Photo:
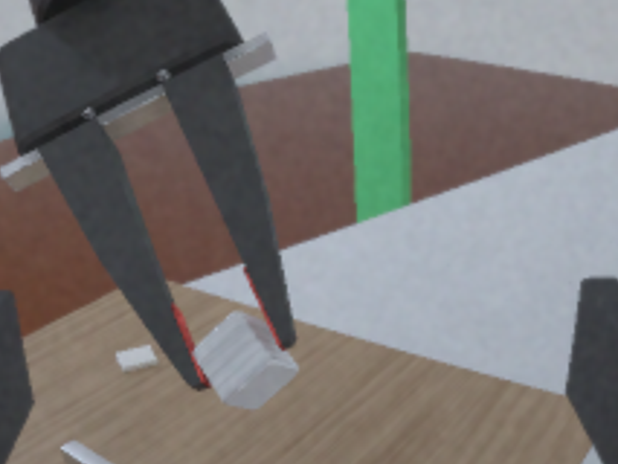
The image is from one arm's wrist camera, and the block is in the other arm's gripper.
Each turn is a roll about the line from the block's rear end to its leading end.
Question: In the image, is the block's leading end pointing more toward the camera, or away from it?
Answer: Toward
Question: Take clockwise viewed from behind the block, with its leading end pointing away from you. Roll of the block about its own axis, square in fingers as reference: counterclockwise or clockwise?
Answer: Clockwise
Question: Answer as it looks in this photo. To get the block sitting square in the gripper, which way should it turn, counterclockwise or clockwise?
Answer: Clockwise
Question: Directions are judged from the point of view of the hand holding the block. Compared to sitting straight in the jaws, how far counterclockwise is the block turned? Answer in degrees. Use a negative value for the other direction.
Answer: -16
